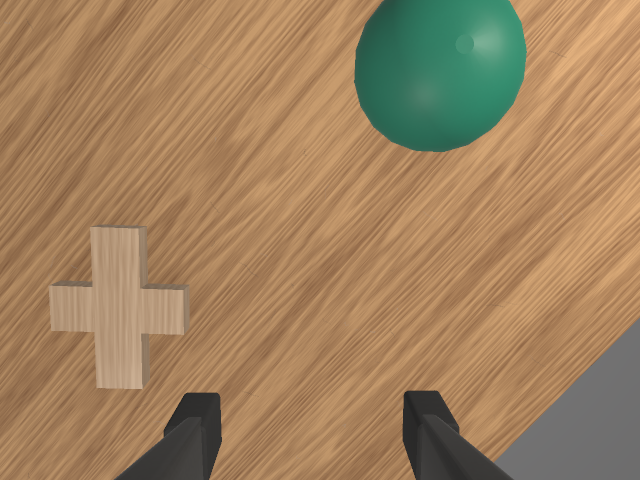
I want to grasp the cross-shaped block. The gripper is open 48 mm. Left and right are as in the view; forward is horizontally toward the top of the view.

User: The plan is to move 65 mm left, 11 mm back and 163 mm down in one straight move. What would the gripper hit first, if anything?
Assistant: The cross-shaped block

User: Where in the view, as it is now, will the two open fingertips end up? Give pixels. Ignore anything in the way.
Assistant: (172, 292) and (247, 292)

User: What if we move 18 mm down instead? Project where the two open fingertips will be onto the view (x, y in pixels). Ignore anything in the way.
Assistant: (233, 385) and (390, 383)

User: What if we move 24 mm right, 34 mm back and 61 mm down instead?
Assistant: (311, 411) and (426, 410)

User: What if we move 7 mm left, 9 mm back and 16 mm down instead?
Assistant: (210, 416) and (367, 415)
